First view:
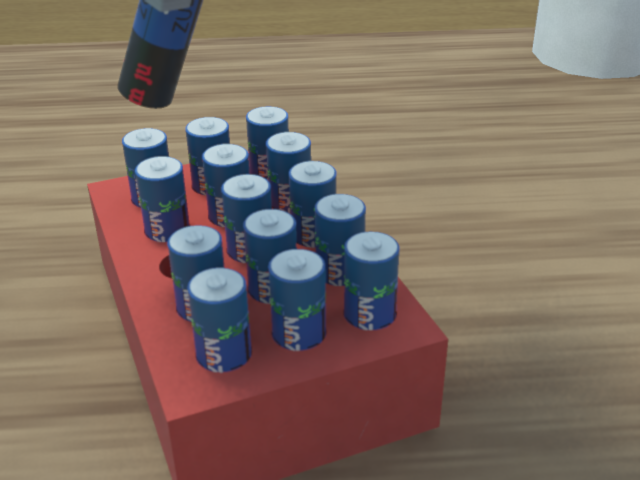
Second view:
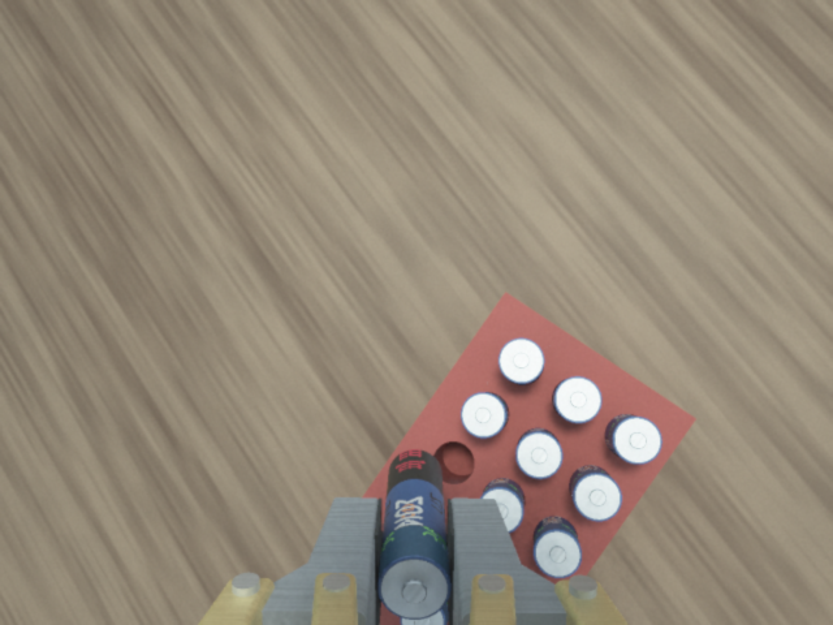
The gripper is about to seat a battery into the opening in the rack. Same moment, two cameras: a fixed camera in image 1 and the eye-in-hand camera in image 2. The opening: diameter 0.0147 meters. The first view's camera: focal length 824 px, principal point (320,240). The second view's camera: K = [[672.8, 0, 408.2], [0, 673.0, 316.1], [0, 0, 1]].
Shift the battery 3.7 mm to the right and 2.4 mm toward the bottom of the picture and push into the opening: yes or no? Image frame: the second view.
No. Swing the battery's tail end 9° to the left and 20° toward the top of the picture, pivoting on its tip. Then make that move, and guide it straight in.
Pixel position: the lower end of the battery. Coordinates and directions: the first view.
(144,93)
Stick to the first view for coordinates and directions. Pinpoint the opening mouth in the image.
(183,264)
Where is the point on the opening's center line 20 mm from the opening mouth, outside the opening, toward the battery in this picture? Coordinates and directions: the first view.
(176,208)
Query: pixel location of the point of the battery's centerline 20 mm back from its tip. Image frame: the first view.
(164,25)
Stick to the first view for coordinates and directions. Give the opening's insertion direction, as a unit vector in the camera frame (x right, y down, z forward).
[0.01, 0.82, 0.57]
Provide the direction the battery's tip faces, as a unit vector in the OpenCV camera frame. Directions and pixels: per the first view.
[-0.36, 0.74, 0.57]
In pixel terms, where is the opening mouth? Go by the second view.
(453,462)
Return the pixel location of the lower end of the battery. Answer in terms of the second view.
(415,473)
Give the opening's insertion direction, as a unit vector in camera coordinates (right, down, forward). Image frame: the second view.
[0.18, 0.12, 0.98]
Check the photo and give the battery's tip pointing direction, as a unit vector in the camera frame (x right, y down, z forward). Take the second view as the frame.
[0.01, -0.22, 0.97]
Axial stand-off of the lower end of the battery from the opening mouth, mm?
56.1 mm
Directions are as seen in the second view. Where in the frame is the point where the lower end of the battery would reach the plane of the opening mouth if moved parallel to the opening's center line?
(442,455)
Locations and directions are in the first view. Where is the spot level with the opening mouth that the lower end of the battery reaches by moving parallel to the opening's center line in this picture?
(169,268)
